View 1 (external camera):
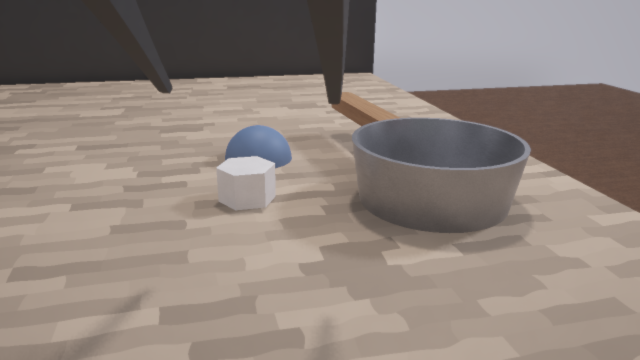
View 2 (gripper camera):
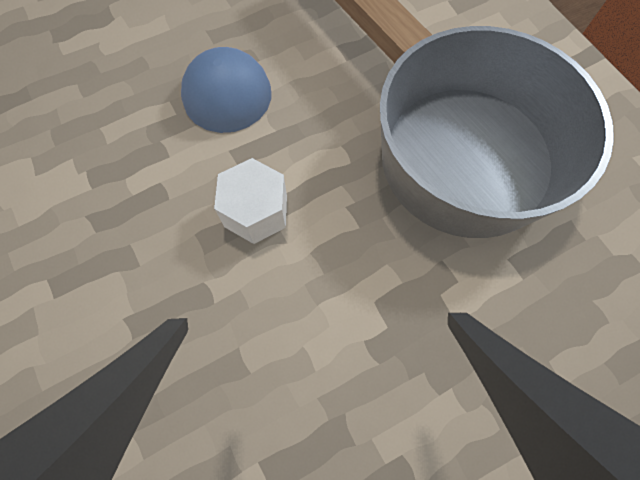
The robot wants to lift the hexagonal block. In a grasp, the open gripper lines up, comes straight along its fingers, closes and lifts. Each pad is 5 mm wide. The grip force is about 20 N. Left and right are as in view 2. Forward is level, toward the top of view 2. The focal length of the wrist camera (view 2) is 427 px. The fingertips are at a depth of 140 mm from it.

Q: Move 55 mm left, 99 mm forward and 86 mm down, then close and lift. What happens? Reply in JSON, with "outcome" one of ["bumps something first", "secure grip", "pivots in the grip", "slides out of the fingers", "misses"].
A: {"outcome": "secure grip"}

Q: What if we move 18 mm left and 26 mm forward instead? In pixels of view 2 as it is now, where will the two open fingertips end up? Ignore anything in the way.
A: (145, 247) and (389, 242)

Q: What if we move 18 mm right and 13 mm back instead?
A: (240, 366) and (508, 360)

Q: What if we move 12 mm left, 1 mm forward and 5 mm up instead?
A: (145, 318) and (413, 312)

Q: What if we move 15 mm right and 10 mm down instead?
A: (239, 328) and (481, 323)

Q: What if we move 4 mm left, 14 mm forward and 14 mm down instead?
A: (193, 291) and (422, 286)

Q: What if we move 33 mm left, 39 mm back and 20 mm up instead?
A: (15, 468) and (354, 460)

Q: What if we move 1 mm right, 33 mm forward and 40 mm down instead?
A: (224, 263) and (417, 259)

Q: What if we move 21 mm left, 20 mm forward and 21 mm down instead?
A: (155, 282) and (373, 277)
